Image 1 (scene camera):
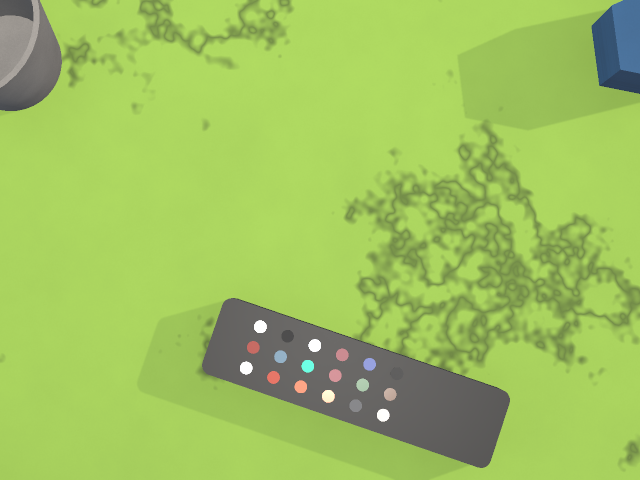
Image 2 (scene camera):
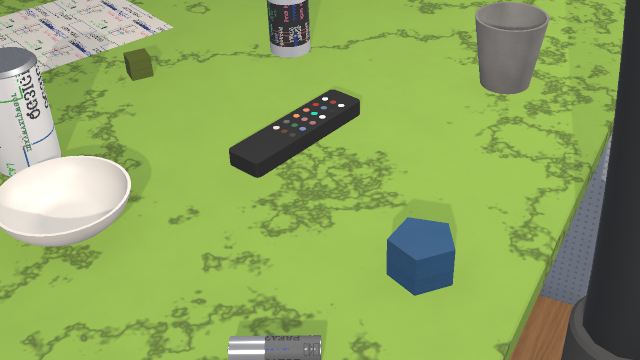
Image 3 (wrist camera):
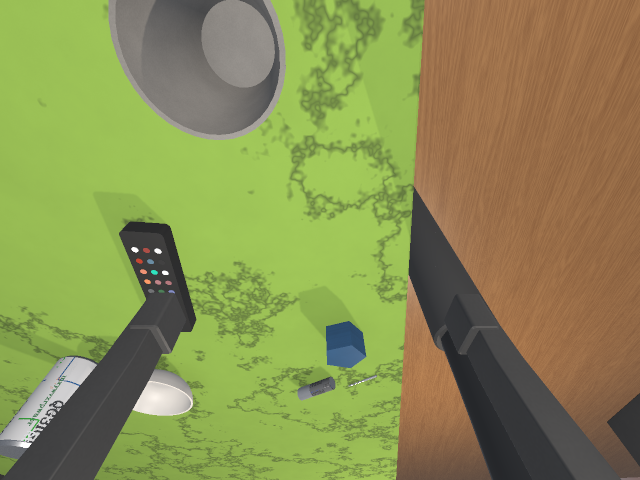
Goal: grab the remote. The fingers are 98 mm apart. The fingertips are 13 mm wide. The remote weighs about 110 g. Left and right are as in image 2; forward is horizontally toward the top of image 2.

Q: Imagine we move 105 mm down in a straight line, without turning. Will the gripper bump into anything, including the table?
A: No
